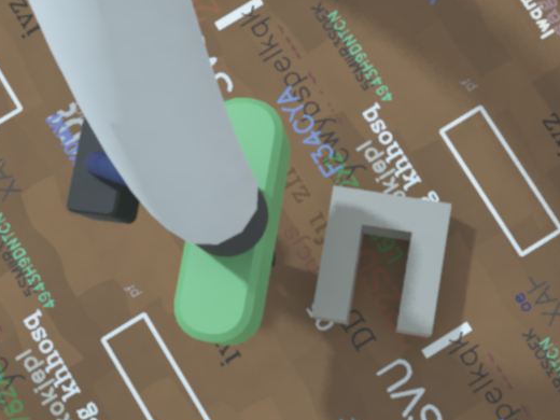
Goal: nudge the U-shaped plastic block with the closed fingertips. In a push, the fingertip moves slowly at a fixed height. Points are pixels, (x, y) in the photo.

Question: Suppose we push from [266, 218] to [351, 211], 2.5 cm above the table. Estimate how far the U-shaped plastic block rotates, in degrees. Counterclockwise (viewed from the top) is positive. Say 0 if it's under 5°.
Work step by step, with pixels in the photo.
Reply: In the photo, it goes mostly right.
The center of mass is at [383, 255].
The push's line passes above the center of mass.
Pushing right, above the center of mass, turns it clockwise.
Answer: -11
